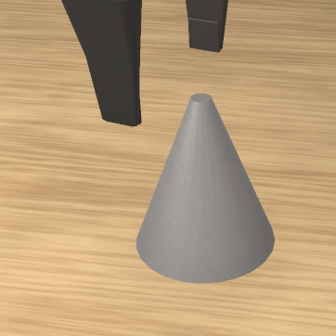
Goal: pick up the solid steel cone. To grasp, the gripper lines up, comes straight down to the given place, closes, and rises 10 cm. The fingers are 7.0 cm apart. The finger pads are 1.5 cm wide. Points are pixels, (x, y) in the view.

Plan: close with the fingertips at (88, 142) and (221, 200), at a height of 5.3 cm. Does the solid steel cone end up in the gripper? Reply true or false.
false
